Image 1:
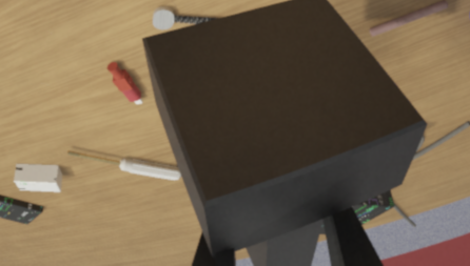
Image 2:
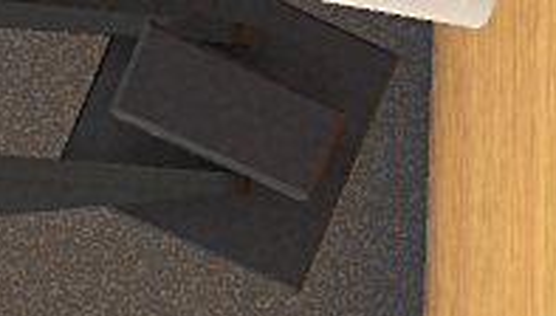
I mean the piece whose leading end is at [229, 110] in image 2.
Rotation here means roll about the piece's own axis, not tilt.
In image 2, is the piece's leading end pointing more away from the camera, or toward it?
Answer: toward

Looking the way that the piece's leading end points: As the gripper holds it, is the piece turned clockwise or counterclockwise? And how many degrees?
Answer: 20° counterclockwise
